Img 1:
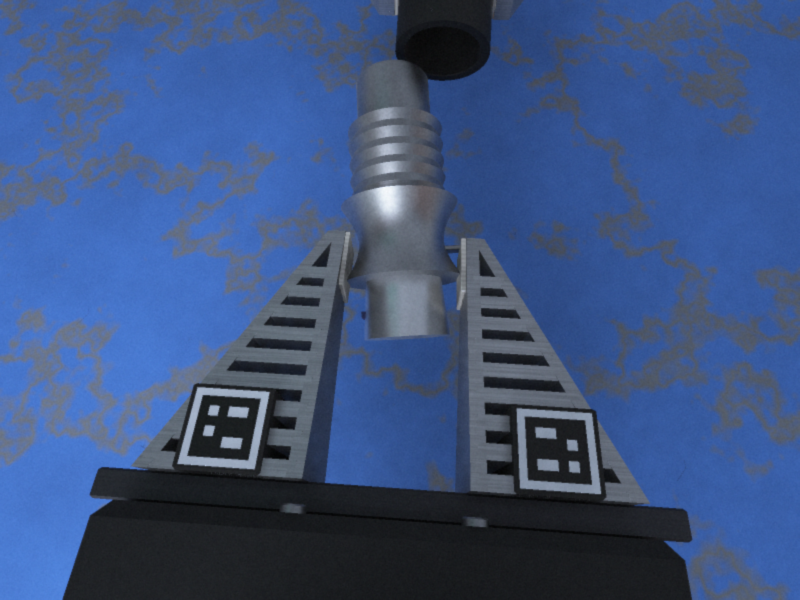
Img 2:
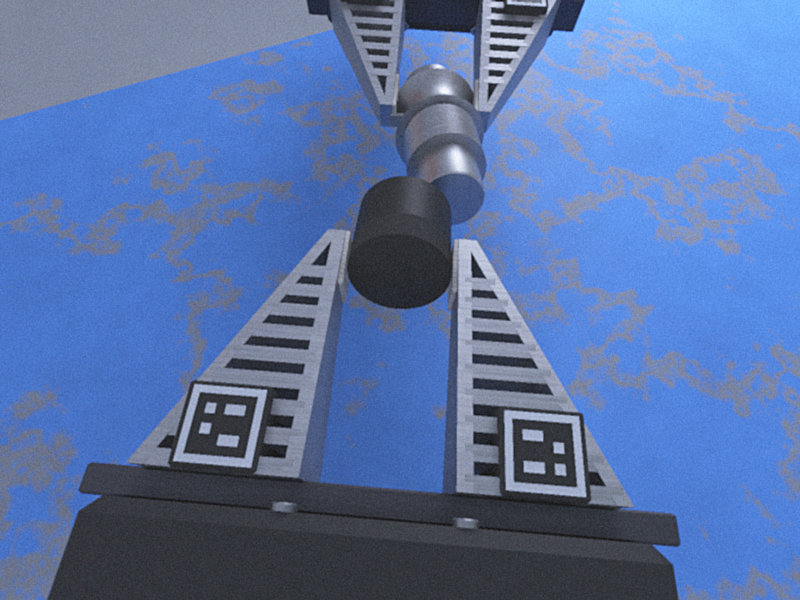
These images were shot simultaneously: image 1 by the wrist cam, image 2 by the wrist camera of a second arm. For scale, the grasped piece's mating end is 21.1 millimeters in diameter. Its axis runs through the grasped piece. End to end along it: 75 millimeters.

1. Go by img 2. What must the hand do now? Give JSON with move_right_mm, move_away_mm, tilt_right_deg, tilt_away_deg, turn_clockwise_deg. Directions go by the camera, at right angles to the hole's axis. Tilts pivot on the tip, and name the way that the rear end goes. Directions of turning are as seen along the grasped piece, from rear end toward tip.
{"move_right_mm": -14.2, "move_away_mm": -0.6, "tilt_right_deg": 7, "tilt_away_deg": 1, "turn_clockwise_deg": 0}
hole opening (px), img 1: [442, 53]
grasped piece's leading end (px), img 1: [391, 81]
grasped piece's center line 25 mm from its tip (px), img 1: [396, 163]
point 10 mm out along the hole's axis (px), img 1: [440, 85]
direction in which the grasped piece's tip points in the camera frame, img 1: [-0.06, -0.99, 0.12]
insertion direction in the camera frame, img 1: [0.06, -0.99, 0.10]
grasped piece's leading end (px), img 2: [452, 200]
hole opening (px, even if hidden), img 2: [405, 215]
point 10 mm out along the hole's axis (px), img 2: [407, 196]
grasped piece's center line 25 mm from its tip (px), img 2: [443, 157]
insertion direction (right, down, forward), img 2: [-0.07, 0.74, -0.67]
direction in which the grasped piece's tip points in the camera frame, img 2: [0.05, 0.75, -0.66]
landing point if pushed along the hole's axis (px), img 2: [452, 219]
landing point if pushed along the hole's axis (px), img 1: [393, 51]
